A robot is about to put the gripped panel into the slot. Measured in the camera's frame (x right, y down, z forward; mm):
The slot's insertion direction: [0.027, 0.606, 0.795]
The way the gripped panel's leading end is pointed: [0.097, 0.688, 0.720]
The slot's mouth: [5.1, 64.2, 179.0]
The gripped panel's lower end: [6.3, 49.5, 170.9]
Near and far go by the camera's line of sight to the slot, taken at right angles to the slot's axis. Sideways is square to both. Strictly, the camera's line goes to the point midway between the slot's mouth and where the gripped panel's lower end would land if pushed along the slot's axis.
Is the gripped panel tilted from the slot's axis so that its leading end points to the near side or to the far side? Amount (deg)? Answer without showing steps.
6° to the near side
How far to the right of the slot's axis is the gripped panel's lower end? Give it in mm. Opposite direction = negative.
+1.5
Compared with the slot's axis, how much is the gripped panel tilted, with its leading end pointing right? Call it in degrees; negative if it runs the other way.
+4
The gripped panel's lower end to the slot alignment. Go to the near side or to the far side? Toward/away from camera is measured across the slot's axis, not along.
Near side
